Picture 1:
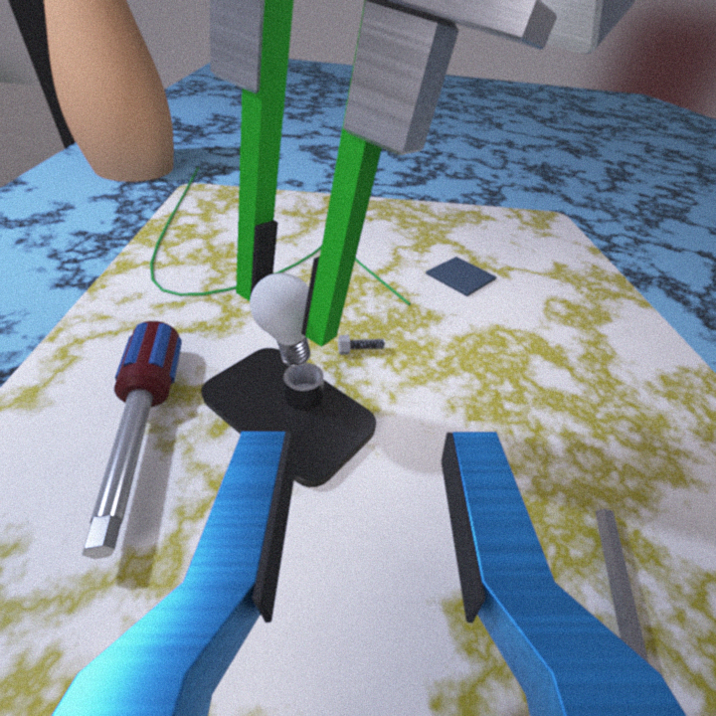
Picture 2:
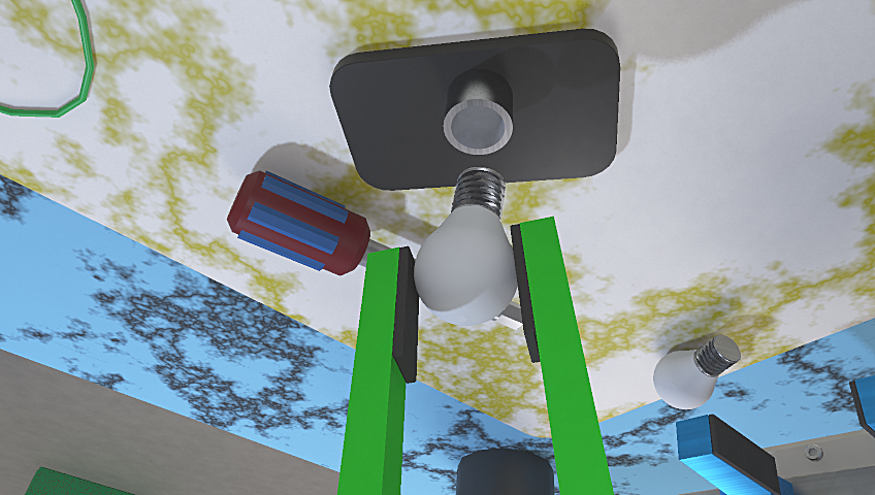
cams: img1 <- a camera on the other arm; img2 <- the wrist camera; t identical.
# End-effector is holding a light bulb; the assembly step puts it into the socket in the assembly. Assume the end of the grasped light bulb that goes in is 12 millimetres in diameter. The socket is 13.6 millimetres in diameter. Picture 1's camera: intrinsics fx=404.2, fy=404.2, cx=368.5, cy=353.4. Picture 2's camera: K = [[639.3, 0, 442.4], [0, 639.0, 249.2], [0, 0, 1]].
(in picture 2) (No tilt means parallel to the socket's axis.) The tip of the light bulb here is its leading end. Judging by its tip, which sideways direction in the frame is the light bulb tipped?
Right

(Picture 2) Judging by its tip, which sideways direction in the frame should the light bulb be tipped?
Left

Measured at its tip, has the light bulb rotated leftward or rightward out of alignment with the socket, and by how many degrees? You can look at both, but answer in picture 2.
Rightward, 4.9°

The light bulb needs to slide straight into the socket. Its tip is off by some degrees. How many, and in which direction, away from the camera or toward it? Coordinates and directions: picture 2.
7.9 degrees, toward the camera.

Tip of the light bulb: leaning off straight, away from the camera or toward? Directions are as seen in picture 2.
Toward

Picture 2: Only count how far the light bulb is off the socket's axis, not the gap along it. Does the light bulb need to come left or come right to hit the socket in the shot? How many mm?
Left, 1.7 mm

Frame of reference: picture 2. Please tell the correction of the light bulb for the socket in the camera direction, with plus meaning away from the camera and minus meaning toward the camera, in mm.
-4.4 mm

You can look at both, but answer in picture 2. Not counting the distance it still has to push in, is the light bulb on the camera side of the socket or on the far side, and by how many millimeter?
On the far side, 4.4 mm.
